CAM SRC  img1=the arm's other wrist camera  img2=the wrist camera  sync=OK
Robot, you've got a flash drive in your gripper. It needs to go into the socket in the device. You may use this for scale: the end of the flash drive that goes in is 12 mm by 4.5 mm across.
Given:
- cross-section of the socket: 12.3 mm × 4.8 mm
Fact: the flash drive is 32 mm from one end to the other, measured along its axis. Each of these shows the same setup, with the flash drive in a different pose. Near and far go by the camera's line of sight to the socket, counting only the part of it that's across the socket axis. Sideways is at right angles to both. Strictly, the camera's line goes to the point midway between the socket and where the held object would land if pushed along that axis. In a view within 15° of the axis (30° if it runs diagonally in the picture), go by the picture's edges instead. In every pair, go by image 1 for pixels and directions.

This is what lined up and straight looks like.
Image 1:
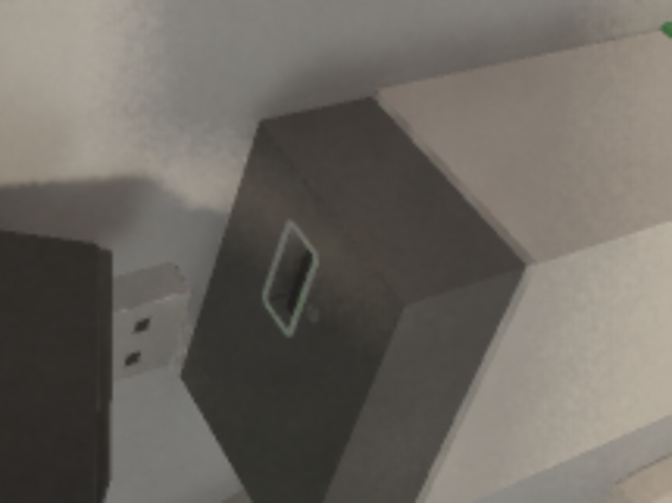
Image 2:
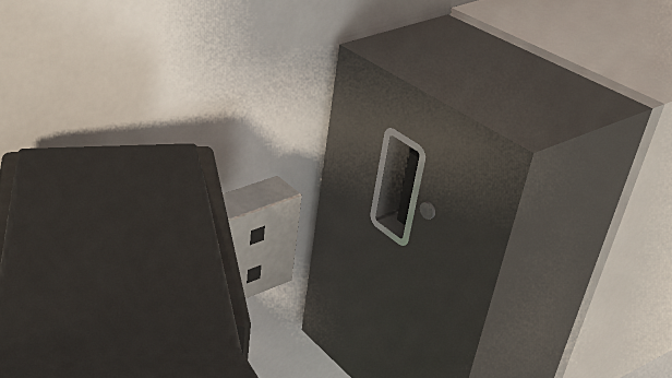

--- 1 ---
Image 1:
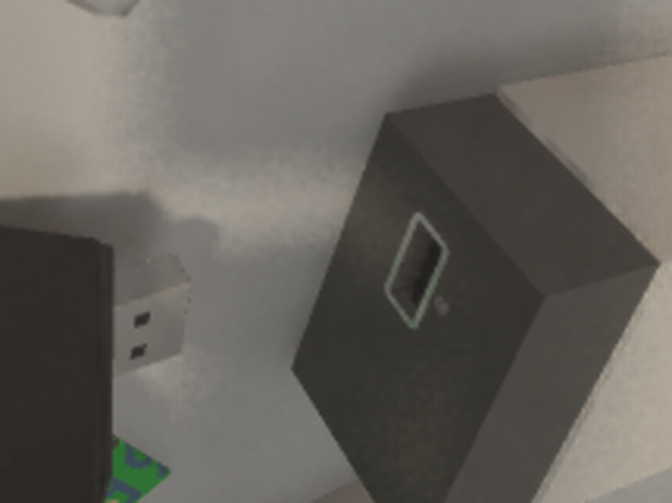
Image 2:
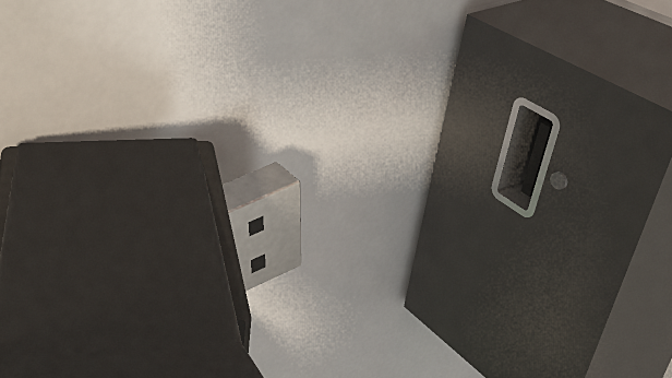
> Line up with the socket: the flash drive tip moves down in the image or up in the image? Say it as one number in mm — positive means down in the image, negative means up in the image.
3.0
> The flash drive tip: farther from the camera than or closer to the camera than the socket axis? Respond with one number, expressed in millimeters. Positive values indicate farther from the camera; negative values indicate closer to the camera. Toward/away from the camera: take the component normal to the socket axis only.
2.3
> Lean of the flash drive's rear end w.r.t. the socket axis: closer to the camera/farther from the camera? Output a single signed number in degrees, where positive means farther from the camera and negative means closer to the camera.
6
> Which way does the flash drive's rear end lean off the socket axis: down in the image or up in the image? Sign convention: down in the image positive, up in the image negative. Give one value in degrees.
4
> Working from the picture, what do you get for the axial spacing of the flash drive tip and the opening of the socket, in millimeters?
30.7 mm
